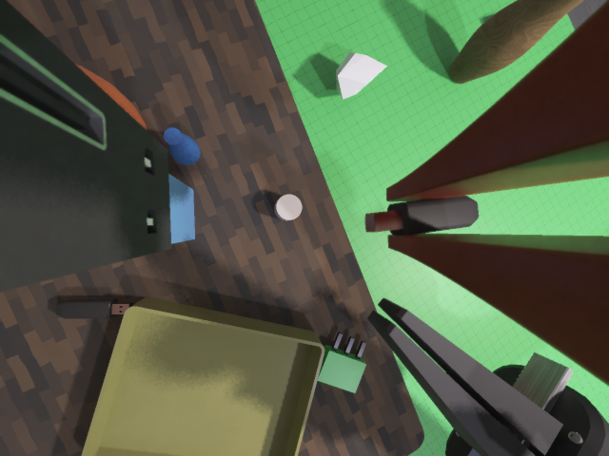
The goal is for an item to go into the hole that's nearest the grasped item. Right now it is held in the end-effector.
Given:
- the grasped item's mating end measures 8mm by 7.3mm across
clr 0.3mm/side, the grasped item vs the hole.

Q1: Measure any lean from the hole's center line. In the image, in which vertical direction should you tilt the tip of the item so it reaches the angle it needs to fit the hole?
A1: Up
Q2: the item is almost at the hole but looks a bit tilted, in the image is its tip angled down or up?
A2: its tip is angled down.
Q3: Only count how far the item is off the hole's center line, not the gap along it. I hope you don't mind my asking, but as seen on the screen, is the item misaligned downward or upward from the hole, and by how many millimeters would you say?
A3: Downward, 2.9 mm
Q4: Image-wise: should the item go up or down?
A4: Up
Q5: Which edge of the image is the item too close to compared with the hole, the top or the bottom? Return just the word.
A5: bottom
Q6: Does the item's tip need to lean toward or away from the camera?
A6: It needs to lean away from the camera.
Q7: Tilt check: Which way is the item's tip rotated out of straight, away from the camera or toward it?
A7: The tip is rotated 4° toward the camera.
